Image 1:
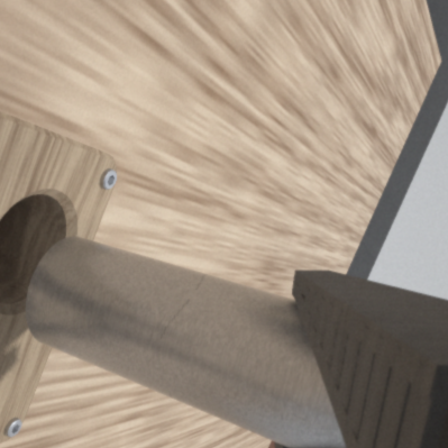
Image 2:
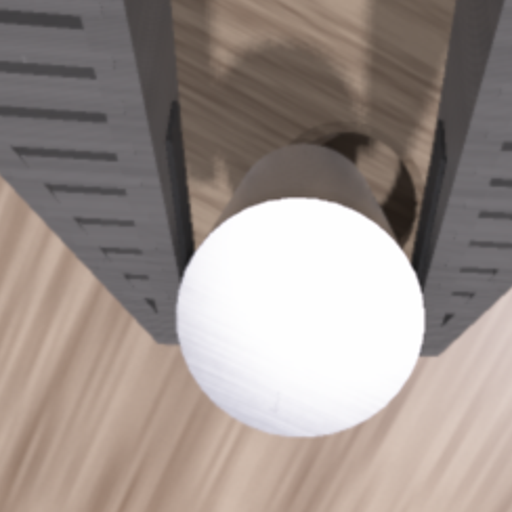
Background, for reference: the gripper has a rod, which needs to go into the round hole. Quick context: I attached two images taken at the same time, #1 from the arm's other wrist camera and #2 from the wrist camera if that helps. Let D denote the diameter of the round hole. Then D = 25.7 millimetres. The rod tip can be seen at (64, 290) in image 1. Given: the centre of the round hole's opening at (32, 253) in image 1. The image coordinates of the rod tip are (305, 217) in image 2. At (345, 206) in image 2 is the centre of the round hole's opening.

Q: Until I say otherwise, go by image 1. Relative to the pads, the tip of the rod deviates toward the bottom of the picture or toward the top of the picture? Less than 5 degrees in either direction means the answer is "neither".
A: neither
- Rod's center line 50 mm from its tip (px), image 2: (303, 281)

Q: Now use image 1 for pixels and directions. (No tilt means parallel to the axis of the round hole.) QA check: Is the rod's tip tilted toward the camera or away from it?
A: The tip is tilted 3° away from the camera.

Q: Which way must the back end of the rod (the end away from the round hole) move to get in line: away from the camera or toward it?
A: Away from the camera
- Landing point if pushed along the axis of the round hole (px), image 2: (312, 212)
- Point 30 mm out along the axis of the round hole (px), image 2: (324, 224)
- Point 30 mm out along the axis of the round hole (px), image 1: (143, 312)

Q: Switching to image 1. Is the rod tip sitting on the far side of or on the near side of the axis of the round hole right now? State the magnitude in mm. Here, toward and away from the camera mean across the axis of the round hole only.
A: Far side, 4.7 mm

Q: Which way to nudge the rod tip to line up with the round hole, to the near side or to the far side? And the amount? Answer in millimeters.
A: Near side, 4.7 mm
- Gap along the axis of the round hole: 8.8 mm

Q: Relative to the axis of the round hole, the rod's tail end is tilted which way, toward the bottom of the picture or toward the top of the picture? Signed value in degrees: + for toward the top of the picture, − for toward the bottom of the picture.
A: 8

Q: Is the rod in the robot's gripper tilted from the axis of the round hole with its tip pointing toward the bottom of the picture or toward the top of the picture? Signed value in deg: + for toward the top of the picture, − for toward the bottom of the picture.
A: -8
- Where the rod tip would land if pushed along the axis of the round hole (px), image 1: (35, 274)
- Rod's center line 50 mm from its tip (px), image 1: (287, 370)
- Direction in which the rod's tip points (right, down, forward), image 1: [-0.81, -0.24, 0.54]
